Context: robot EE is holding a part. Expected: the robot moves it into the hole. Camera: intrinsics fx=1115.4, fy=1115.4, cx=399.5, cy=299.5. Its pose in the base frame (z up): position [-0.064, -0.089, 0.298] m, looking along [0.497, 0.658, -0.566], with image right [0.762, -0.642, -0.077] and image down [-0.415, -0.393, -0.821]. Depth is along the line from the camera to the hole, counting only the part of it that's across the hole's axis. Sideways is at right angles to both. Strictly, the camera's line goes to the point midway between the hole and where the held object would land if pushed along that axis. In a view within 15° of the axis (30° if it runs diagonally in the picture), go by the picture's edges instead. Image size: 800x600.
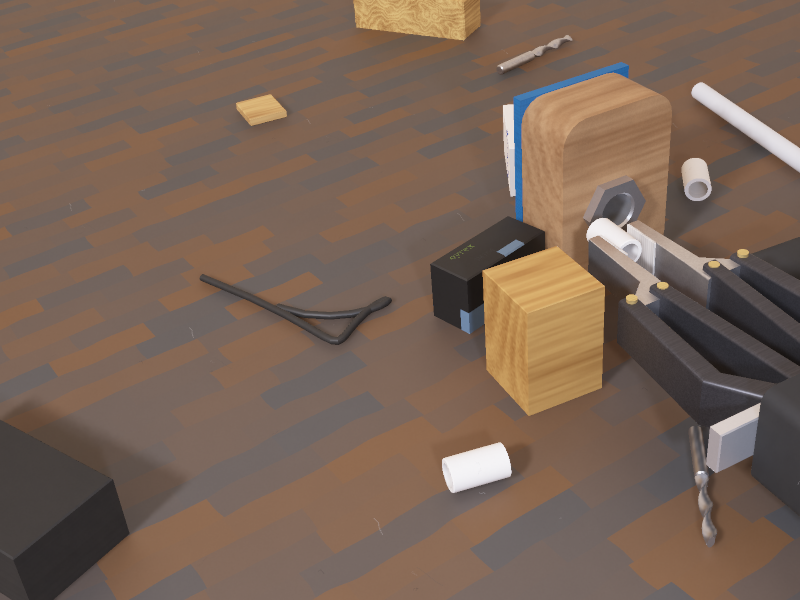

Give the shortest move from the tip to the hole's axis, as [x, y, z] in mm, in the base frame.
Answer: [16.8, -3.2, 0.2]
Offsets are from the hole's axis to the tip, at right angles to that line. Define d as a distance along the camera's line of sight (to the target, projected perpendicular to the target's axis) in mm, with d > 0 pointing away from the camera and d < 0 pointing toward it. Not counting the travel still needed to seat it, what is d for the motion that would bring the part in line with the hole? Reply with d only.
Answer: 12.3
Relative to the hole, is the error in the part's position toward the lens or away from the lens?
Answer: Toward the lens
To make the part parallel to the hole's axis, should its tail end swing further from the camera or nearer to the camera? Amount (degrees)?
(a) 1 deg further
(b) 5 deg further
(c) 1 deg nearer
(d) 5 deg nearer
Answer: b
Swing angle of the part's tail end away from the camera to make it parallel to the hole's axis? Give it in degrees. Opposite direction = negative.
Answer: 5
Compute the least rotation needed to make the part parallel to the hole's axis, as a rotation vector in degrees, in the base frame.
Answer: [2, 0, 5]
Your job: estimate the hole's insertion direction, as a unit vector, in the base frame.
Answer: [0.18, 0.98, 0.00]
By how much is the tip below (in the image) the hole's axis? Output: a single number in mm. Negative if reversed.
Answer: 11.9
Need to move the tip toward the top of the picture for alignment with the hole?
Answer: yes
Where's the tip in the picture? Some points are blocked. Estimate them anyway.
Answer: [599, 231]
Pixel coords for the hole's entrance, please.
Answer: [618, 211]
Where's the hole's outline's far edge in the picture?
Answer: [628, 218]
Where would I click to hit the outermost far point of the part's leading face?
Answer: [608, 237]
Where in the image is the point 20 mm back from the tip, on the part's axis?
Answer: [625, 251]
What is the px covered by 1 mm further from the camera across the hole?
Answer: 1.5
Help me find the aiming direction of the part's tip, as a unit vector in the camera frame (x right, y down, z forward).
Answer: [-0.41, -0.46, 0.79]
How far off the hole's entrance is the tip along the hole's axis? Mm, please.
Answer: 8.5 mm
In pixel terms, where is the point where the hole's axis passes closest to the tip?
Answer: [630, 219]
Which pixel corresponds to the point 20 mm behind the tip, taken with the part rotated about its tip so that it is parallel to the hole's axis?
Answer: [628, 251]
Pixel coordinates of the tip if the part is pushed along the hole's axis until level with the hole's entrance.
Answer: [587, 223]
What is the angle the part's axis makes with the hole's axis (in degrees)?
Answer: 5 deg
